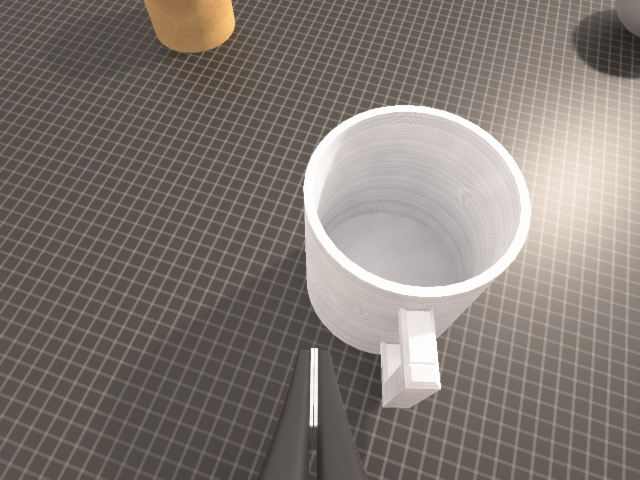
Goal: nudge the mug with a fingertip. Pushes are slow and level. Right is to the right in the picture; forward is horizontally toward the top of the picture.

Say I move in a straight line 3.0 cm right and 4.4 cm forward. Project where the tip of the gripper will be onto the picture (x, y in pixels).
[393, 242]

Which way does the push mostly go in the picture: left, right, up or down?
up

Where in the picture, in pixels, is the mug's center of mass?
[394, 259]

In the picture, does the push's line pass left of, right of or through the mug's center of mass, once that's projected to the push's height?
Through it

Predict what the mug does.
It slides along with almost no turn.

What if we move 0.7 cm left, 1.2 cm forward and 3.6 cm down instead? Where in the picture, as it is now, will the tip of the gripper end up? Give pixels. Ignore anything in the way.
[297, 347]

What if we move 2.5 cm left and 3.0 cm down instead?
[250, 375]

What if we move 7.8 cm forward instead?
[315, 167]

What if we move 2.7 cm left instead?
[232, 358]

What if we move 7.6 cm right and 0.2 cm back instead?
[542, 366]

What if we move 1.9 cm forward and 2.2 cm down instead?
[314, 322]

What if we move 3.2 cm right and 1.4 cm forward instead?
[407, 318]
